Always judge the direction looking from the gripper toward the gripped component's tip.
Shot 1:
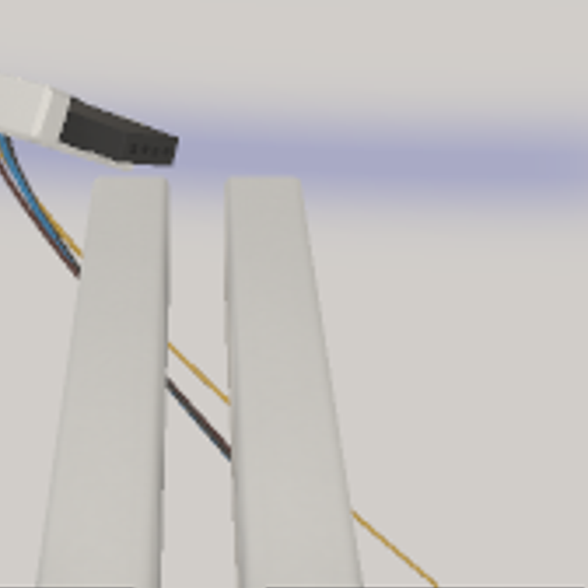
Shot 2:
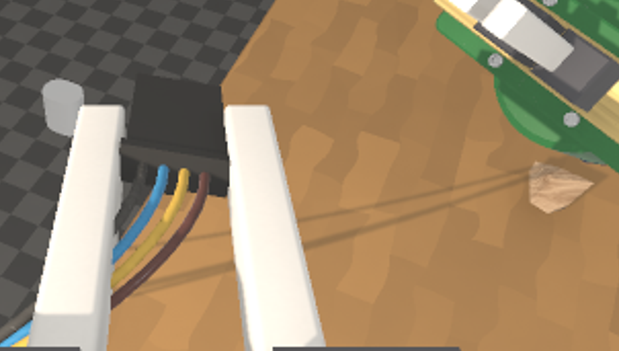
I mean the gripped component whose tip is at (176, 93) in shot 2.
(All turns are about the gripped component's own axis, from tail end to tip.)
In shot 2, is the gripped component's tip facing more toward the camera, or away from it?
away
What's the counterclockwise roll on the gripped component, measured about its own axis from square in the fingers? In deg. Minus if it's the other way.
-9.7
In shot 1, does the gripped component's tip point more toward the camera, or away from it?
toward
